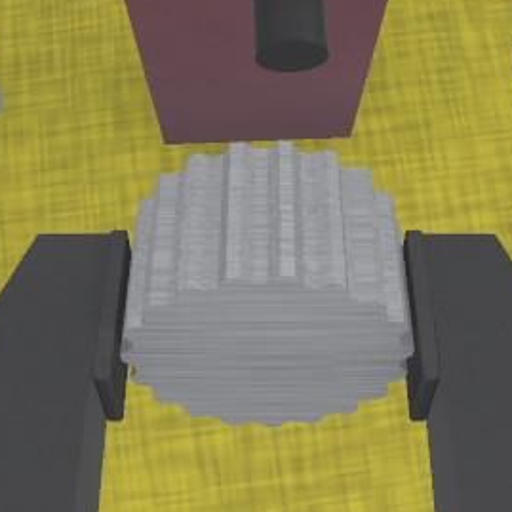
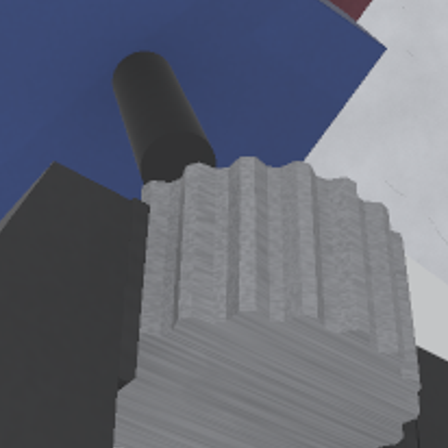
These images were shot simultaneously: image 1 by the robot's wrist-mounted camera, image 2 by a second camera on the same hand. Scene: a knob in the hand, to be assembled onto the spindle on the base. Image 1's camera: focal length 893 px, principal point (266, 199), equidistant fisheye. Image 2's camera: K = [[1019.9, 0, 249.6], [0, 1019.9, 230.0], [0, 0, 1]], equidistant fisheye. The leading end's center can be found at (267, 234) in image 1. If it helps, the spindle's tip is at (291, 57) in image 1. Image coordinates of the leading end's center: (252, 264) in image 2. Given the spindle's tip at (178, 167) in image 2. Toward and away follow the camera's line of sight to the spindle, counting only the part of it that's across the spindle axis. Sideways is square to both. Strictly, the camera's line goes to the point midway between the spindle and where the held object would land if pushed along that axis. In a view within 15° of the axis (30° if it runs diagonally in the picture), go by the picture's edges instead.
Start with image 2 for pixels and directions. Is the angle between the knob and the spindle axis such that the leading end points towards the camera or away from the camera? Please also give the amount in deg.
towards, 16 degrees
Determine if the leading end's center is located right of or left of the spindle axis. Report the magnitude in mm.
right, 2.4 mm
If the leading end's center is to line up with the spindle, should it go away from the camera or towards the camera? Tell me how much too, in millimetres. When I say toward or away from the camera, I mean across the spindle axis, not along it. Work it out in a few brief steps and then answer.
Image 2: leading end at (252, 264), spindle at (178, 167)
Image 1: leading end at (267, 234), spindle at (291, 57)
Let g be the gap along the axis, d the offset away from image 2's camera, and s the offset to the right in image 2
s ≈ 2.4 mm
In image 2 it looks 9.4 mm out along the axis: 0.43 g + 0.9 d - 0.03 s = 9.4
In image 1 it looks 15.9 mm out along the axis: 0.9 g - 0.26 d + 0.35 s = 15.9
Solving: g = 17.4 mm, d = 2.2 mm
Final answer: towards, 2.2 mm
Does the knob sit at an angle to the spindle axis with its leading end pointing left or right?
right
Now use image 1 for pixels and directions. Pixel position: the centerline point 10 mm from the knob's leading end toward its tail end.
(267, 325)
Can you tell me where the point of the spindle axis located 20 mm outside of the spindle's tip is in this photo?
(303, 258)
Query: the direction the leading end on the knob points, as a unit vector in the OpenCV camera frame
[0.00, -0.75, 0.66]
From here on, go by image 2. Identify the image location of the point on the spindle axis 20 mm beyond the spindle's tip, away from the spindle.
(221, 271)
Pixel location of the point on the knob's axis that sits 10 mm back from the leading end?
(252, 369)
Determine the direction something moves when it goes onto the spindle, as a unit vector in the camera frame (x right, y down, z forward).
[-0.23, -0.45, 0.86]
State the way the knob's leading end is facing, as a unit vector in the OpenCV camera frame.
[0.00, -0.75, 0.66]
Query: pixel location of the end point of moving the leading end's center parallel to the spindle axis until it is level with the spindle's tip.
(210, 176)
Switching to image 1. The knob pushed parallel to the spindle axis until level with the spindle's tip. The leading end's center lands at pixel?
(259, 61)
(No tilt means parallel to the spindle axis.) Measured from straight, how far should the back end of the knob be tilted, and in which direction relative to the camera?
25°, away from the camera
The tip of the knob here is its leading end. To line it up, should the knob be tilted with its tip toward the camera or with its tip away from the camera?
Tilt it 25° with its tip toward the camera.
